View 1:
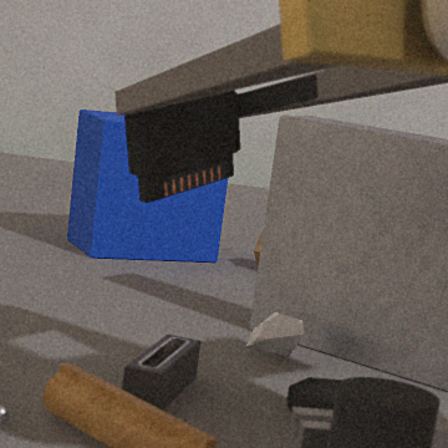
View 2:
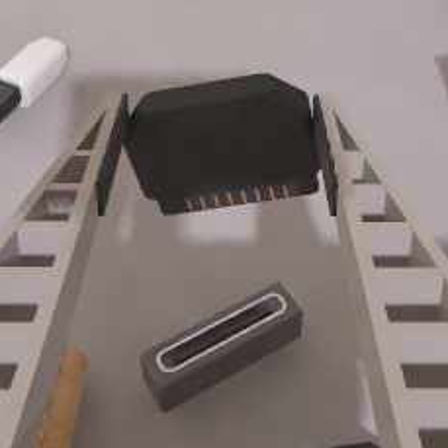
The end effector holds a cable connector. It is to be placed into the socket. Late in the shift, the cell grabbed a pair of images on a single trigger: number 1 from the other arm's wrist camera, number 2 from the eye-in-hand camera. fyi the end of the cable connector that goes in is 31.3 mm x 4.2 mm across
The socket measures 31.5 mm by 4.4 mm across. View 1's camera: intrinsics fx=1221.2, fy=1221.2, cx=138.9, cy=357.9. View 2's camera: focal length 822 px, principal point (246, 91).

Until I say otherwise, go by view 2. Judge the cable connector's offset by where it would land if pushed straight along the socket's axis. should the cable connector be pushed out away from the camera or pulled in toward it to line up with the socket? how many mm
pulled in toward the camera, 2 mm
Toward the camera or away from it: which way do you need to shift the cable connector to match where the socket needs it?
Toward
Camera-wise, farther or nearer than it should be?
Farther
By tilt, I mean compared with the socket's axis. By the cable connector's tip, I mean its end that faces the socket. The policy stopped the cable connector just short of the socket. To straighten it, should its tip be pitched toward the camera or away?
Its tip should be pitched away from the camera.
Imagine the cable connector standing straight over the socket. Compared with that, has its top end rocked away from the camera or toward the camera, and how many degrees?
Away from the camera, 2 degrees.
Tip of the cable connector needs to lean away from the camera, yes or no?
Yes
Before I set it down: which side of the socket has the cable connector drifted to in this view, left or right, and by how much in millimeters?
Right, 4 millimeters
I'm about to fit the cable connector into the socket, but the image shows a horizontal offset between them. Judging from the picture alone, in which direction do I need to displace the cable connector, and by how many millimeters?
Left, 4 mm.
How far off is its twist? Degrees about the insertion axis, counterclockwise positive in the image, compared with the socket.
-31
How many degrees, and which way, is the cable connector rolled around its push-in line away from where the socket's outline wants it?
31° clockwise.
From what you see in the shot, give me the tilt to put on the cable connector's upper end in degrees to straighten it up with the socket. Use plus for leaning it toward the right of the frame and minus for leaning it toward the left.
13°
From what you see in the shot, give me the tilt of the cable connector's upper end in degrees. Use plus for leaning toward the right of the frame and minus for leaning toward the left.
-13°
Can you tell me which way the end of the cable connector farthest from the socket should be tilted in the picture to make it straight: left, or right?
Right
